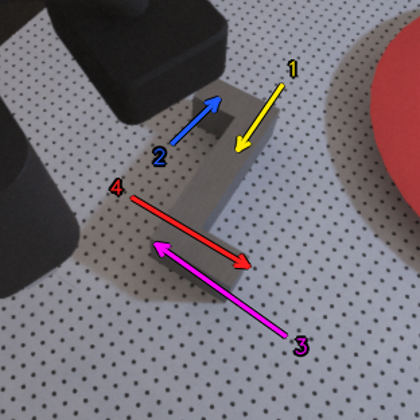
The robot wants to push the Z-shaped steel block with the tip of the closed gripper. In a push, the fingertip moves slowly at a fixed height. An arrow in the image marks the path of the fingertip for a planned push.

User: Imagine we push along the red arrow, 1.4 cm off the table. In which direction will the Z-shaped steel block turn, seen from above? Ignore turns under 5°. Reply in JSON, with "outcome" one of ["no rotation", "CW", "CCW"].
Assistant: {"outcome": "CCW"}
